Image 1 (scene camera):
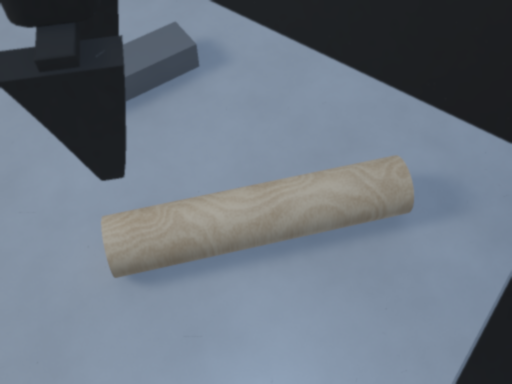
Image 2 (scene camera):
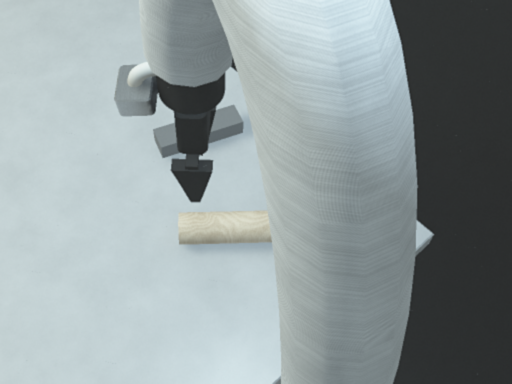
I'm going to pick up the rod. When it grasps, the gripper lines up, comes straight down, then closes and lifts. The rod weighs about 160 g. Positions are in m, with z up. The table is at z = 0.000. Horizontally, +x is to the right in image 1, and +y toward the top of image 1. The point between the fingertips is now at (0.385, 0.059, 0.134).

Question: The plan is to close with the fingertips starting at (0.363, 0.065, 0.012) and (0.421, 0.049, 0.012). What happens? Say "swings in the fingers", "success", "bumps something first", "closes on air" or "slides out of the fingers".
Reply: bumps something first
